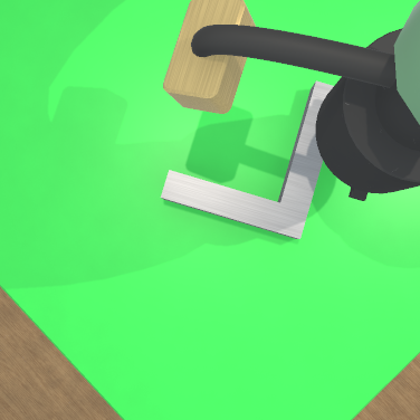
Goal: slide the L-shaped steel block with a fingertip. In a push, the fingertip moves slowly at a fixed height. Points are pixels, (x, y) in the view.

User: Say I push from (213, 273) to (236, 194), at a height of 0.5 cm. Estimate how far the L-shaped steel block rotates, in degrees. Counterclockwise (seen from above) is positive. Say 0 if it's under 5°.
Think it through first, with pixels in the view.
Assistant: In the view, it goes mostly up.
The center of mass is at (269, 178).
The push's line passes left of the center of mass.
Pushing up, left of the center of mass, turns it clockwise.
Answer: -8
